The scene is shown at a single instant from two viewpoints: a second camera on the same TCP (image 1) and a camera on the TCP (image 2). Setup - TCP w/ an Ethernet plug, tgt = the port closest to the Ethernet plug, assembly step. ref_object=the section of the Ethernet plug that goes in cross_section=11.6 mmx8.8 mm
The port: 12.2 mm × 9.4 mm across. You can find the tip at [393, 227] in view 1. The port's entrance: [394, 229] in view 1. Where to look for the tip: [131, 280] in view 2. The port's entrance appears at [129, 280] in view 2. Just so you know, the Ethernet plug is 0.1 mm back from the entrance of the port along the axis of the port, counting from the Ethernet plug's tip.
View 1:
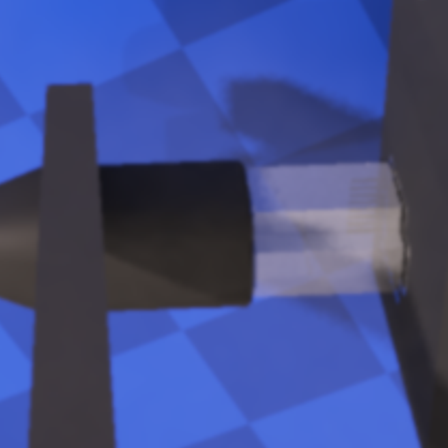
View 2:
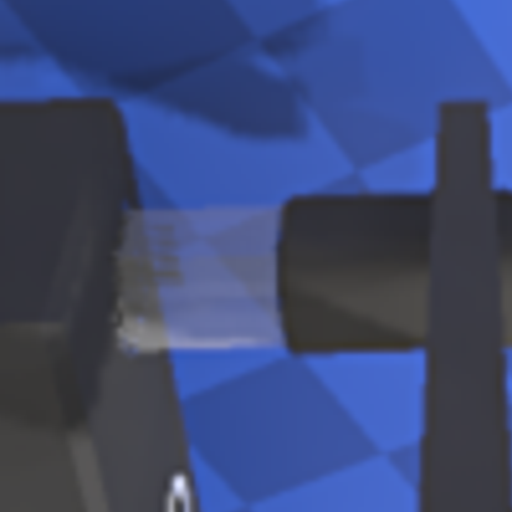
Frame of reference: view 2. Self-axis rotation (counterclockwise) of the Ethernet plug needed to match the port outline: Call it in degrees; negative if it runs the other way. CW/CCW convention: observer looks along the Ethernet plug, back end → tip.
0
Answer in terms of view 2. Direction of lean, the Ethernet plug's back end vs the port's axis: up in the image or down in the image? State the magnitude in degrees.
0 deg
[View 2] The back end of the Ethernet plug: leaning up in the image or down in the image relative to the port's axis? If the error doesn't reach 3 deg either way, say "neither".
neither
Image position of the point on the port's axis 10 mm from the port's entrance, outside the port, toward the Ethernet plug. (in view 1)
[297, 232]
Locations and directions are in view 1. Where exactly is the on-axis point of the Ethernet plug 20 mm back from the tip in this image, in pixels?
[199, 234]
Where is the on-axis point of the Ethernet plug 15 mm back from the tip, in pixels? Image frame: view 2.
[286, 275]
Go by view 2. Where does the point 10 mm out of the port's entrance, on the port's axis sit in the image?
[232, 276]
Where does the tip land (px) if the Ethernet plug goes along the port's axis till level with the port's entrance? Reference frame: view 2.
[130, 280]
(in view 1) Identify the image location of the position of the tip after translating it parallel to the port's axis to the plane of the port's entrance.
[394, 227]
